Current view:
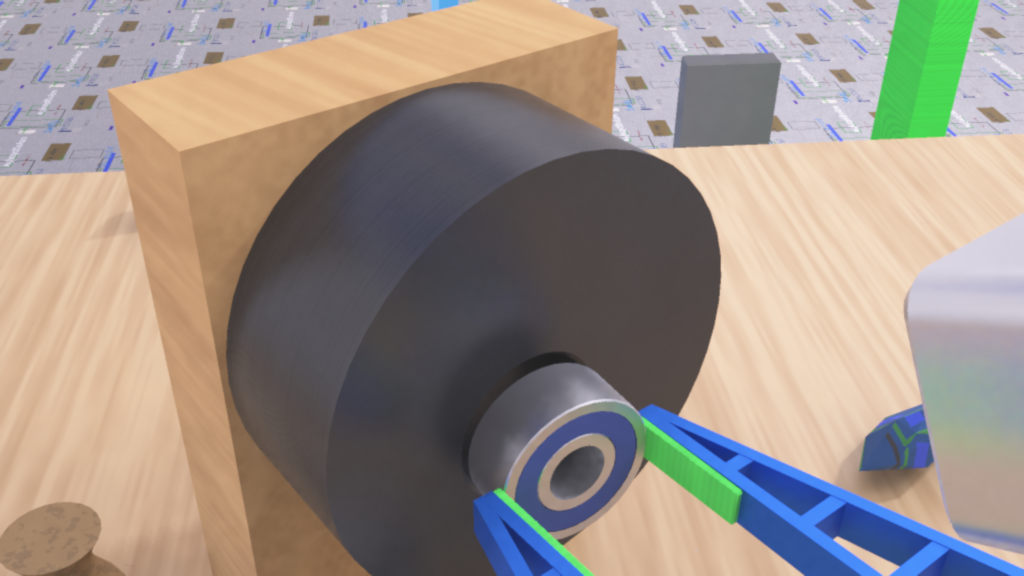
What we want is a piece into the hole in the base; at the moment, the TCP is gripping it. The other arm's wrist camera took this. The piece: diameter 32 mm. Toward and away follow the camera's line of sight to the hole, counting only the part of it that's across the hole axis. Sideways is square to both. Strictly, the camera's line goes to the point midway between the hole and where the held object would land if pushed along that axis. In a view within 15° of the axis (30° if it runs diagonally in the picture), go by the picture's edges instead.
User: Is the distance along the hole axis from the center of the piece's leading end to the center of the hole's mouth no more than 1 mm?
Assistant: no
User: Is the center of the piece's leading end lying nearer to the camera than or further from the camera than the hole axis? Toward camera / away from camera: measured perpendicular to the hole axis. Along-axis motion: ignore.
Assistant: nearer
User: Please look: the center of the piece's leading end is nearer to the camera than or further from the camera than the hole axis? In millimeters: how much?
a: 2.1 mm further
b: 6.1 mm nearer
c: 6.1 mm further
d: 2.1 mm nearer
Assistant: b
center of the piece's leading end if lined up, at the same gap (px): (553, 446)
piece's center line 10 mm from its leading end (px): (569, 464)
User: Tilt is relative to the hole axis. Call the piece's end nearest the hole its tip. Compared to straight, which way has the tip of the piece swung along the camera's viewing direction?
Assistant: Away from the camera
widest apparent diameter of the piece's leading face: 165 px
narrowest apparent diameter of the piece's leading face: 105 px
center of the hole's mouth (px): (529, 425)
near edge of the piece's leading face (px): (498, 397)
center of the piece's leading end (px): (540, 433)
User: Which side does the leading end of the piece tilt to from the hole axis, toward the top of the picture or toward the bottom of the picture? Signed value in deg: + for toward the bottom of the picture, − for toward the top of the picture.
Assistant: -5
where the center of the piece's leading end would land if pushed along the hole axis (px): (516, 413)
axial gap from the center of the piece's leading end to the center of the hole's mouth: 7.7 mm
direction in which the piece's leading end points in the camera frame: [-0.51, -0.46, 0.72]
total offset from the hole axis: 6.1 mm
